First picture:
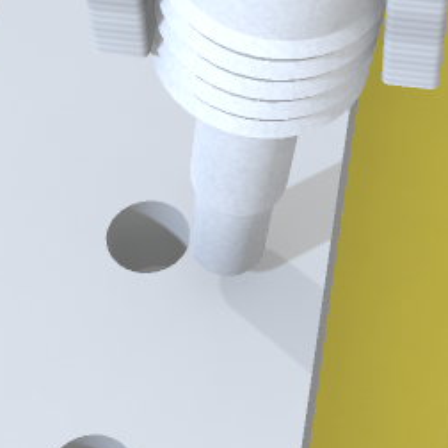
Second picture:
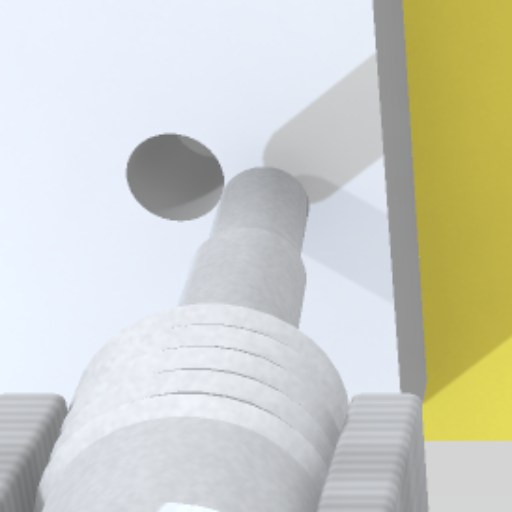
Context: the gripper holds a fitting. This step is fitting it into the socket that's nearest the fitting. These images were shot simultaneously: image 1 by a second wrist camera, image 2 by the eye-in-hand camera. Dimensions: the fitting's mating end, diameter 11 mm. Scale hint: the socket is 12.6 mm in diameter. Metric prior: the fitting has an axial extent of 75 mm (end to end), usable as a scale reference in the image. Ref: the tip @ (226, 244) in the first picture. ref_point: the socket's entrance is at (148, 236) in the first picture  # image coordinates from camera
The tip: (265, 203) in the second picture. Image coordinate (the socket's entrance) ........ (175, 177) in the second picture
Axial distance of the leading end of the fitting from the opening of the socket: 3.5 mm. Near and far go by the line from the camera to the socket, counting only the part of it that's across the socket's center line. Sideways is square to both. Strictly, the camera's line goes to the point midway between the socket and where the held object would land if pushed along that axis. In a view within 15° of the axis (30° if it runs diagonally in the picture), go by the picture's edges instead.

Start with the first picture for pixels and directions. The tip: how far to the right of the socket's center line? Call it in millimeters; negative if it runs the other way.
11
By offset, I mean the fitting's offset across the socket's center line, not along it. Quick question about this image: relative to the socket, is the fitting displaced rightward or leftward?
It's displaced rightward.
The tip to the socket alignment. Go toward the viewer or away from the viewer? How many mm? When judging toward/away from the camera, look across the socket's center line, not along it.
Away, 5 mm
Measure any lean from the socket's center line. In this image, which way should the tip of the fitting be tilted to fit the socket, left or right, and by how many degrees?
Right, 7 degrees
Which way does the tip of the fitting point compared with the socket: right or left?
Left
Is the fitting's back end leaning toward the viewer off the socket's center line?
Yes
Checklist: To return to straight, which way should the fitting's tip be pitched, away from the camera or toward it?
The tip should be pitched 2° toward the camera.
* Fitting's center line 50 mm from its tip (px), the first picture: (264, 28)
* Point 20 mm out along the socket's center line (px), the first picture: (137, 158)
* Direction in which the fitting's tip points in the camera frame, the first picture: [-0.12, 0.63, 0.76]
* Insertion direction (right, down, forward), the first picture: [0.00, 0.65, 0.76]
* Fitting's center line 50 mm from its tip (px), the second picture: (207, 443)
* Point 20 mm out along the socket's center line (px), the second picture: (124, 255)
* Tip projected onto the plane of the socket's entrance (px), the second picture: (271, 191)
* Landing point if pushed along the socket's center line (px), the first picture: (227, 257)
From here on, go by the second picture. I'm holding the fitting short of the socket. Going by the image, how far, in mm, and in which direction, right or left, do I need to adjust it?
11 mm, left
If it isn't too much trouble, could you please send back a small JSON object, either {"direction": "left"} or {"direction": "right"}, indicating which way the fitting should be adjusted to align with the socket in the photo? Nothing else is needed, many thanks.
{"direction": "left"}
